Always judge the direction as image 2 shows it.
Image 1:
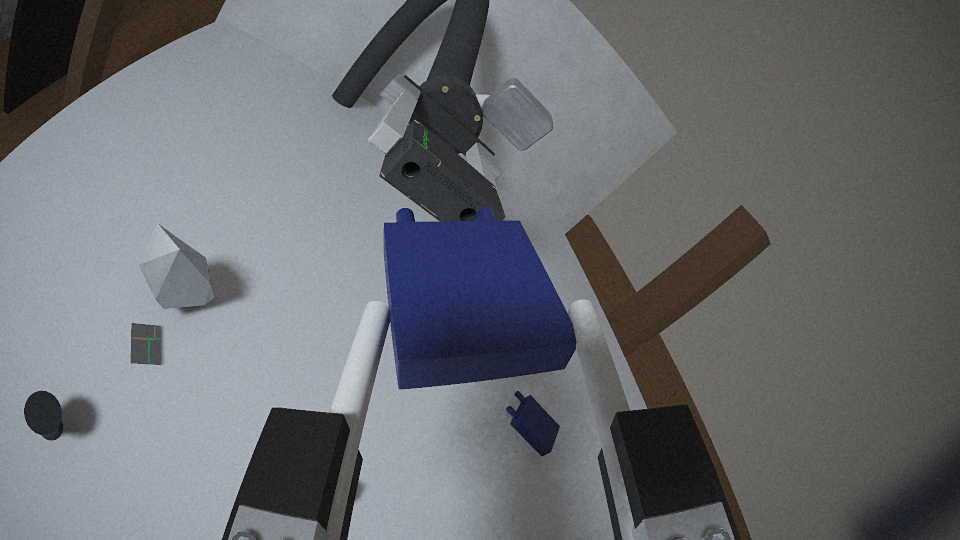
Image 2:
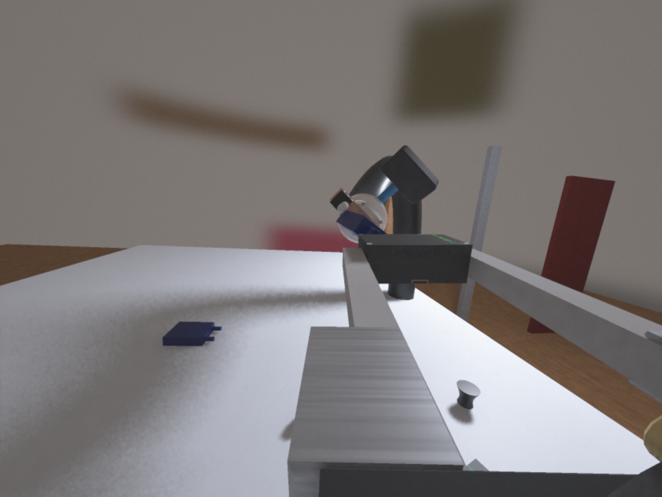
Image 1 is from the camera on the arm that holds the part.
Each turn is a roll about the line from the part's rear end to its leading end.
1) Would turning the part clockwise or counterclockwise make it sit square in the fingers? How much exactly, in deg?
clockwise, 9.5°
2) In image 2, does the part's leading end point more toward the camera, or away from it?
toward
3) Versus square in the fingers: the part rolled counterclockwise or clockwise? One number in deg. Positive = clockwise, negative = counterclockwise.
-9.5
